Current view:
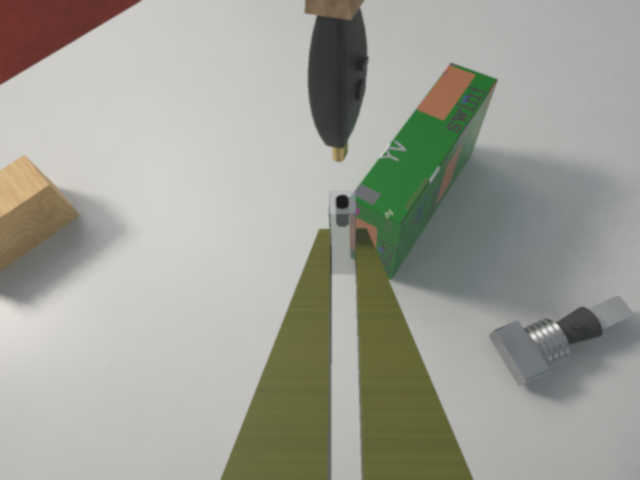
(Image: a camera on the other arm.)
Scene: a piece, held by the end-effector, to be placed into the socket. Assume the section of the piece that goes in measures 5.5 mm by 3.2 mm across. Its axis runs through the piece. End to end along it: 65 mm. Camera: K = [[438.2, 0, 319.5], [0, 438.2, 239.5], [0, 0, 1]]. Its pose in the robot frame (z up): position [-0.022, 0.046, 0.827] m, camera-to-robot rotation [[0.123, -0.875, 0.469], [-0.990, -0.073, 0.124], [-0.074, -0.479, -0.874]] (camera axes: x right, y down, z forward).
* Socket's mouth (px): (342, 201)
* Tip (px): (340, 155)
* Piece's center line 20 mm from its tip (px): (338, 83)
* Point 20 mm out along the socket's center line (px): (340, 133)
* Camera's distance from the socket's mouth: 11.3 cm
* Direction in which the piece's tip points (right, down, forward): [0.05, 0.61, 0.79]
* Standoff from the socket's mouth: 10.5 mm
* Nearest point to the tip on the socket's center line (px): (341, 168)
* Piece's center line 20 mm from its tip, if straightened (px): (338, 77)
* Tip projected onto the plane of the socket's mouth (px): (341, 188)

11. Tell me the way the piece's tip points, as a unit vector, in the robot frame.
[-0.15, 0.00, -0.99]

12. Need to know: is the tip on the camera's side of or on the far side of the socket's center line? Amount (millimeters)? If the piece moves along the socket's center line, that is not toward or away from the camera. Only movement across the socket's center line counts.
5.5 mm to the far side

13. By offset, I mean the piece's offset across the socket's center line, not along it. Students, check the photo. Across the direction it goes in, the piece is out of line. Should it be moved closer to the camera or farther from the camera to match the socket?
Closer

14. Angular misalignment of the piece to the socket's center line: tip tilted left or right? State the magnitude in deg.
0.1° left

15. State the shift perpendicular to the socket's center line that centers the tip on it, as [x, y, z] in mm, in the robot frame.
[-5.2, -0.9, 1.5]

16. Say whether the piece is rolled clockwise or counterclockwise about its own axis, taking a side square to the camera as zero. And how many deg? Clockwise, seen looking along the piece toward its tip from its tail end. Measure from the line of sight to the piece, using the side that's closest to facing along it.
20.4° clockwise

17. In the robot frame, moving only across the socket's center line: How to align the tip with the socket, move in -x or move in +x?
-x

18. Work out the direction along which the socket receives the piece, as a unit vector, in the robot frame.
[-0.27, -0.01, -0.96]

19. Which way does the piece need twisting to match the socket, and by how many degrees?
Counterclockwise, 19.9°

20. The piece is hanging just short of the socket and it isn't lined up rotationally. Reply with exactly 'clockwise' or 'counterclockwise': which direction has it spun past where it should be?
clockwise

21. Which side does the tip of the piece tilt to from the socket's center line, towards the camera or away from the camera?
Away

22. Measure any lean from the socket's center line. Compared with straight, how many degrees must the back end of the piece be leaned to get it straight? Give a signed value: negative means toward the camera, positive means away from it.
+6.8°
